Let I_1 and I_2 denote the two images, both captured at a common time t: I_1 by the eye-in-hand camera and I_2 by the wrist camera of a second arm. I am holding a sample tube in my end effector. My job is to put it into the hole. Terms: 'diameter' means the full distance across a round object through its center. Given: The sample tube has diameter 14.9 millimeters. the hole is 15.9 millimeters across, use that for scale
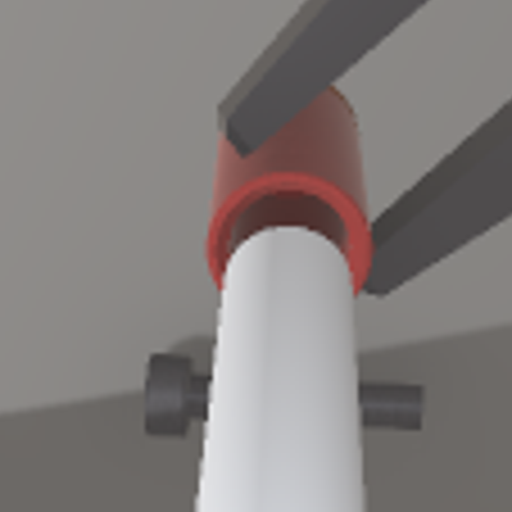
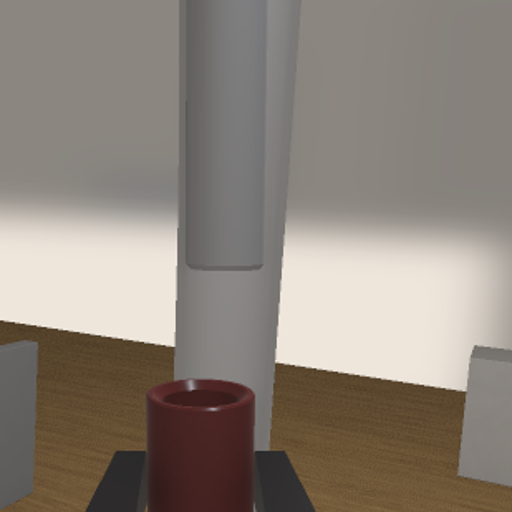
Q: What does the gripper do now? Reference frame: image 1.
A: Shift the sample tube 0.0058 m farther from the camera. Then push it straight in.
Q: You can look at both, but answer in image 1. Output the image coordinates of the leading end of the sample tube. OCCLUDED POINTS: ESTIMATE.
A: (288, 283)
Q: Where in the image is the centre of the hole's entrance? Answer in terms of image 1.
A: (289, 251)
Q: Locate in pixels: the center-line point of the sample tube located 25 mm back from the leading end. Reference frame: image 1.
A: (285, 375)
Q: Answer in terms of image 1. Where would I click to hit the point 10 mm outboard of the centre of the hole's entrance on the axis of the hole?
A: (289, 280)
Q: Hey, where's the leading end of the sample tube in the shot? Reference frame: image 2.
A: (224, 268)
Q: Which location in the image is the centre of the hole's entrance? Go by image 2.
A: (200, 392)
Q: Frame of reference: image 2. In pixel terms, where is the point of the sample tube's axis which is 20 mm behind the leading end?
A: (225, 162)
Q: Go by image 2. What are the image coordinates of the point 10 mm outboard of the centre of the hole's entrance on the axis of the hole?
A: (200, 343)
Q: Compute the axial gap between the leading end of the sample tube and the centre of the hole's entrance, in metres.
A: 0.0254
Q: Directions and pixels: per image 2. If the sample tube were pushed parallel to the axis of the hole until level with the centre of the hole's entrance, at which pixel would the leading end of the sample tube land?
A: (224, 397)
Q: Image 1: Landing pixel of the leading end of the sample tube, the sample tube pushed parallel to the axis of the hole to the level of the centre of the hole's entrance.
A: (287, 209)
